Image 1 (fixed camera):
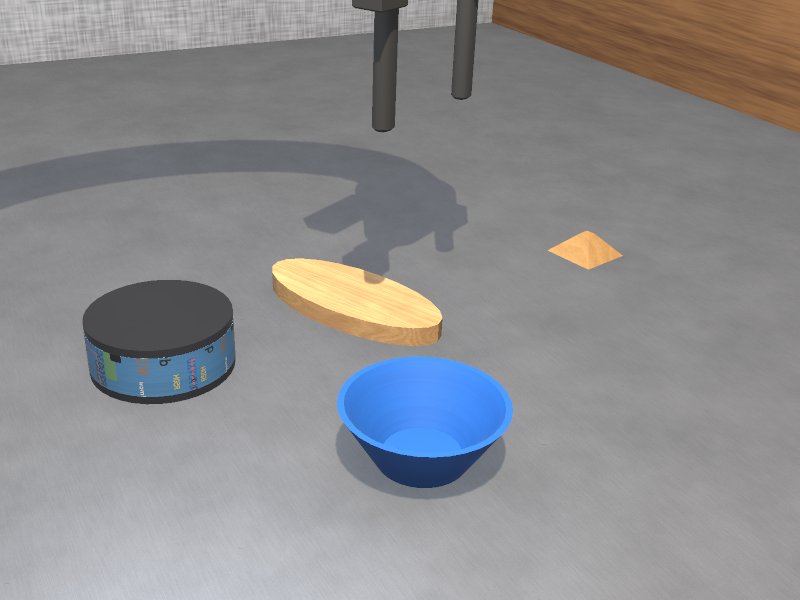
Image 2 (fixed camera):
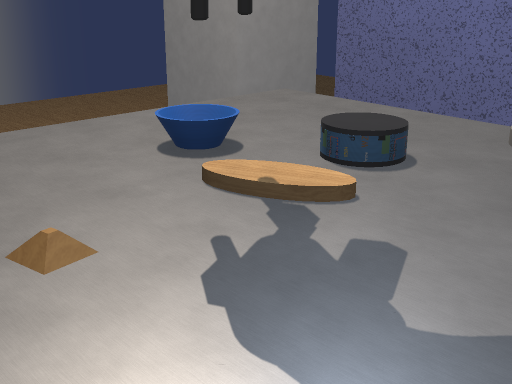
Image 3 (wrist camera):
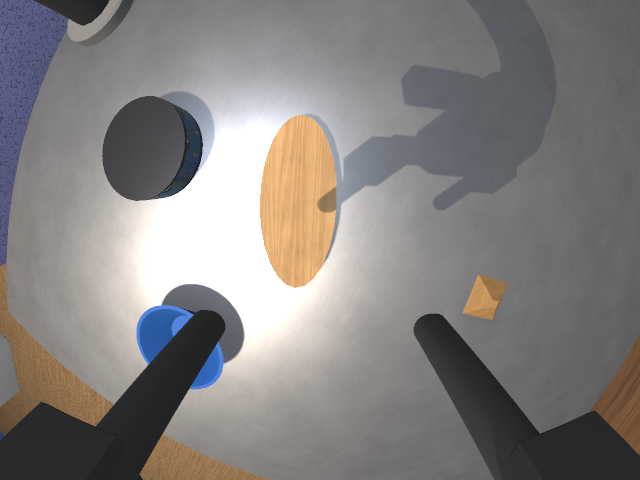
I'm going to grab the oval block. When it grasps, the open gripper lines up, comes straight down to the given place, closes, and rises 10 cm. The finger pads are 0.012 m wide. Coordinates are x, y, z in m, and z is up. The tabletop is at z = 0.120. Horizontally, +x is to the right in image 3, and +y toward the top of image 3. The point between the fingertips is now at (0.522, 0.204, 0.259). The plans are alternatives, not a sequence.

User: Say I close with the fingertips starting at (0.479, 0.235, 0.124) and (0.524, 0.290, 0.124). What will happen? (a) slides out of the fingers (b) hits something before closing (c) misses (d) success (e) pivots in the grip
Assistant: b

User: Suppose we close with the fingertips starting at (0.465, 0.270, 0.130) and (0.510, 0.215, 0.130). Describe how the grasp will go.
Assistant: A finger hits the oval block on the way in.

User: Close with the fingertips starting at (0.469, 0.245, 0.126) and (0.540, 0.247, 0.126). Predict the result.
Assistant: It's held firmly, and lifts cleanly.
